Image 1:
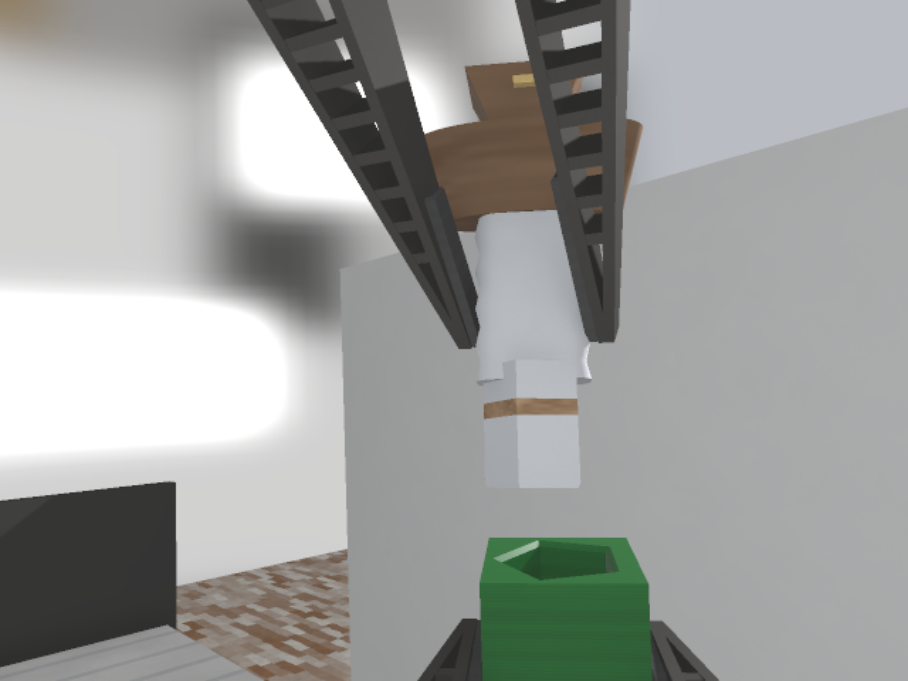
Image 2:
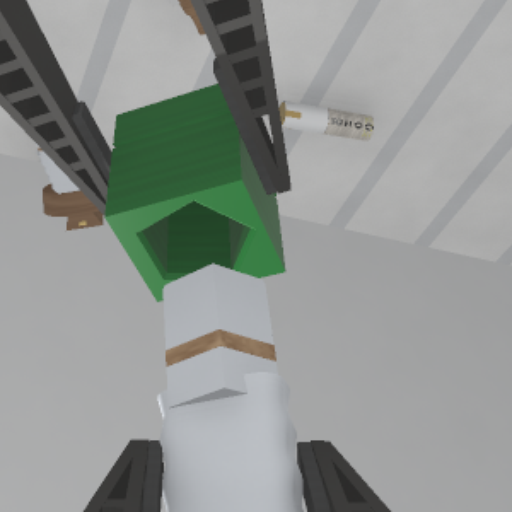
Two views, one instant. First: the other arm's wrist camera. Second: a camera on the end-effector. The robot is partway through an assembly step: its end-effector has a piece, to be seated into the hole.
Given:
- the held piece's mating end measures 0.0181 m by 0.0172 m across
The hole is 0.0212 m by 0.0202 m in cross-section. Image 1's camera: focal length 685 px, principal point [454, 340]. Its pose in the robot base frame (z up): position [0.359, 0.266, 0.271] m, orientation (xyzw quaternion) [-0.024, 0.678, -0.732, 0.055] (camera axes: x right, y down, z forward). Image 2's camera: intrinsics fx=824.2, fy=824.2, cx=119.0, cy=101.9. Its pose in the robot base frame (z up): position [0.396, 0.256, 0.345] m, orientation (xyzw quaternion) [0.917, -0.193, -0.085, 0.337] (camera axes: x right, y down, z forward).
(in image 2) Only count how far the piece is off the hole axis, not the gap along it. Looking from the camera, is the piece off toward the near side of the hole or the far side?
Near side
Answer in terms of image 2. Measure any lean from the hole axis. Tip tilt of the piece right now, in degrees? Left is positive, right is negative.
+3°
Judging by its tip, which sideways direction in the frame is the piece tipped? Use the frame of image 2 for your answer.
Left
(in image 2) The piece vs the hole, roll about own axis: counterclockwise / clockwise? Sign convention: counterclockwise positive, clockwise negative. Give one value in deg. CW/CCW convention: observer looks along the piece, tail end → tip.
-1
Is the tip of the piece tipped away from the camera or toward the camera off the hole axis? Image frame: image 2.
toward
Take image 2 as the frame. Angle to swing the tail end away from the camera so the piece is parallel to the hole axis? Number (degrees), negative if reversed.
-10
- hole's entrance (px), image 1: [559, 558]
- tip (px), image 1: [536, 487]
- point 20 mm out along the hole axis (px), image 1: [555, 450]
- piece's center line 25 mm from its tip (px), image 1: [532, 353]
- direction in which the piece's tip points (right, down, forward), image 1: [0.01, 0.98, -0.19]
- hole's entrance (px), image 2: [196, 245]
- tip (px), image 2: [213, 290]
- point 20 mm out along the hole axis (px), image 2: [197, 328]
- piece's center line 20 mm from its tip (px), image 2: [223, 398]
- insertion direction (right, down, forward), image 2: [0.07, -0.60, 0.79]
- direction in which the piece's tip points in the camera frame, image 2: [0.00, -0.73, 0.68]
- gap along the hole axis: 13.5 mm
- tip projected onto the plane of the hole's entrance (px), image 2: [212, 235]
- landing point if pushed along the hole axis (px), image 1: [539, 560]
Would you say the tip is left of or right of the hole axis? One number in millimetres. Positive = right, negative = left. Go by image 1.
-3.7
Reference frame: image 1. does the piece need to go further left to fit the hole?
no
